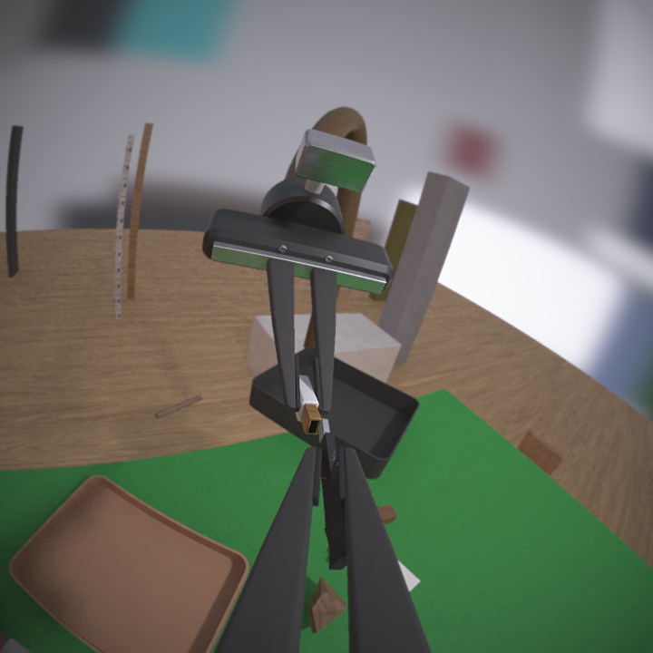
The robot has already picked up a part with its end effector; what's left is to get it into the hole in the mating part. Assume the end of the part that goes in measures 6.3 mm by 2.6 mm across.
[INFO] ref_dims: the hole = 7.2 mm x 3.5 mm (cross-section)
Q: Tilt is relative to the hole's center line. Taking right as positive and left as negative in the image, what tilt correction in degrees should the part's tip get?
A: -10°

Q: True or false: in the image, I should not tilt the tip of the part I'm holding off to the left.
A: False

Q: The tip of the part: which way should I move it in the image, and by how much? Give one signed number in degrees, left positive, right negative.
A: 10°

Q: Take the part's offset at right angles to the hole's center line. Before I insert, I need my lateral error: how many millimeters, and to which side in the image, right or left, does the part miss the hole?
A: 4.6 mm, right

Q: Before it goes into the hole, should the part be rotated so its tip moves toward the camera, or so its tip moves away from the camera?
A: It should be rotated so its tip moves away from the camera.

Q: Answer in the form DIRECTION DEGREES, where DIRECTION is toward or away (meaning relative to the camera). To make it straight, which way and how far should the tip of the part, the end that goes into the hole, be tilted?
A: away 7

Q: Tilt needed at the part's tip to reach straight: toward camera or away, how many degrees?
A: Away, 7°

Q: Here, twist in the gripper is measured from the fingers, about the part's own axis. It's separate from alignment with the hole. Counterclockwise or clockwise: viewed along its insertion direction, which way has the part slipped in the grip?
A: It has slipped clockwise in the grip.

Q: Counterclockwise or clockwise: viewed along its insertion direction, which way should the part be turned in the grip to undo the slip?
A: It should be turned counterclockwise in the grip.

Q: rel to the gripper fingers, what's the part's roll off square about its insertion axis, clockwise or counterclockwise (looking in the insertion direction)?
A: clockwise
